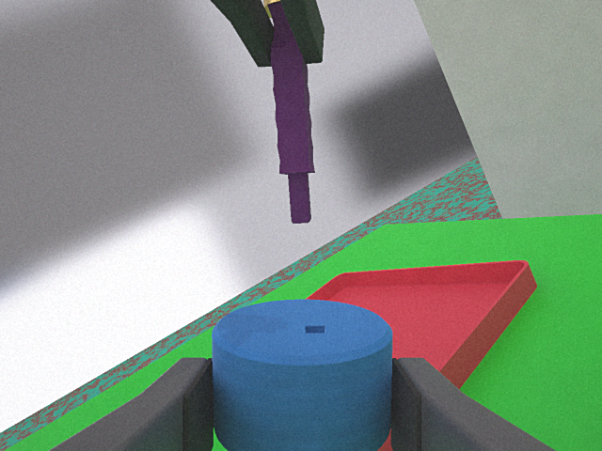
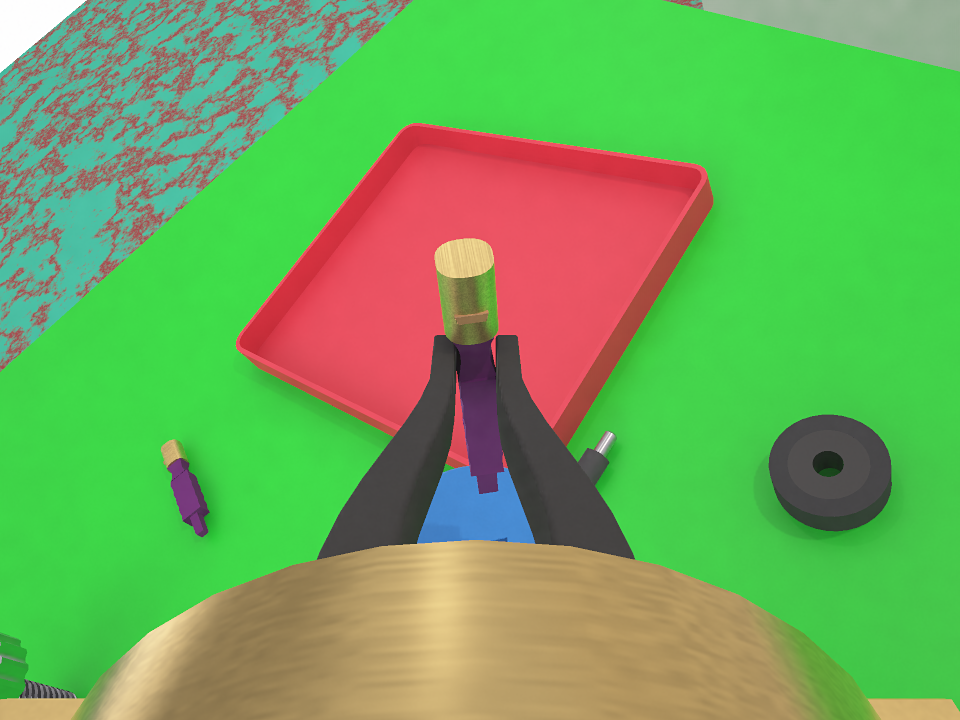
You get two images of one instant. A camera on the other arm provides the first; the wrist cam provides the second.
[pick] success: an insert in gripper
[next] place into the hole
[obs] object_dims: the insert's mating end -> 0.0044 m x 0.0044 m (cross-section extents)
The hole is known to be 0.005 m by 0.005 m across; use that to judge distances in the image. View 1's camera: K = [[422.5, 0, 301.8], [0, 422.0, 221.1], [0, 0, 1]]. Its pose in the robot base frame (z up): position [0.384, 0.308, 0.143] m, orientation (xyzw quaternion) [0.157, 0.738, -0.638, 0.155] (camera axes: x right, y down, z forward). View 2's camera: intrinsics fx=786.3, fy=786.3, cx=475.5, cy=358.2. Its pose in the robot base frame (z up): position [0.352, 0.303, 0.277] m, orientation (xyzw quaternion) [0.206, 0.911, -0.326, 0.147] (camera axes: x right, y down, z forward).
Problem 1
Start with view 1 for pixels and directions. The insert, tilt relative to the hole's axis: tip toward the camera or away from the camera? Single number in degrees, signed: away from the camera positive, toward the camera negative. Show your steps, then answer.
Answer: If it were straight, the insert would be seen about 85° from end-on
It's seen about 85° from end-on
Its back end leans 85 - 85 = 0°
So: 0
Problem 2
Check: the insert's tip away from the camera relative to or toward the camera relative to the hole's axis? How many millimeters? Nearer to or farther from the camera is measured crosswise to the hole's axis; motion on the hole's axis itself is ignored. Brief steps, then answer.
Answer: View 1: tip at (301, 222), hole at (315, 329)
View 2: tip at (487, 486), hole at (499, 547)
Let g be the gap along the axis, d the offset away from view 1's camera, and s the offset to the right in view 1
s ≈ -3.4 mm
In view 1 it looks 24.8 mm out along the axis: 0.94 g + 0.33 d + 0.01 s = 24.8
In view 2 it looks 13.4 mm out along the axis: 0.53 g + 0.81 d + 0.24 s = 13.4
Solving: g = 26.3 mm, d = 0.3 mm
So: away, 0.3 mm
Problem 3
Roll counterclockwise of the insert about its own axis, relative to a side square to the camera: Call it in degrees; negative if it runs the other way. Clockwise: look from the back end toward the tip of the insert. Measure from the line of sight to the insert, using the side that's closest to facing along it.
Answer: -8
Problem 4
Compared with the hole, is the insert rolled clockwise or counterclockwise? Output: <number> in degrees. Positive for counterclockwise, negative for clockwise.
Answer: -7
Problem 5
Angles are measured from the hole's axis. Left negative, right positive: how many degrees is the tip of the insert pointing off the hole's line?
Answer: 4°
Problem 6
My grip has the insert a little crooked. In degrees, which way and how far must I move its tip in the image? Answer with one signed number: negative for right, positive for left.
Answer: 4°
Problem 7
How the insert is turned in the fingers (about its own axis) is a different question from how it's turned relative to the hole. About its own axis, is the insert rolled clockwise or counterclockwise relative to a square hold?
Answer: counterclockwise
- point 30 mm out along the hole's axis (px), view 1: (315, 207)
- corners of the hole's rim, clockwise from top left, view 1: (305, 325), (325, 325), (326, 332), (305, 332)
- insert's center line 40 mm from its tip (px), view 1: (289, 52)
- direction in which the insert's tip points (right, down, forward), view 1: [0.07, 0.99, 0.08]
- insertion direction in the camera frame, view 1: [0.00, 1.00, 0.09]
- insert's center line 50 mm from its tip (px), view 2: (470, 321)
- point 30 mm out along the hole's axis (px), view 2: (502, 473)
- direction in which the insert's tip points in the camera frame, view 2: [0.07, 0.71, 0.70]
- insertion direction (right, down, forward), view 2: [0.00, 0.72, 0.70]
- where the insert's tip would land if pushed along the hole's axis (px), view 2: (486, 549)
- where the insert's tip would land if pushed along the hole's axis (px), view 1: (301, 328)
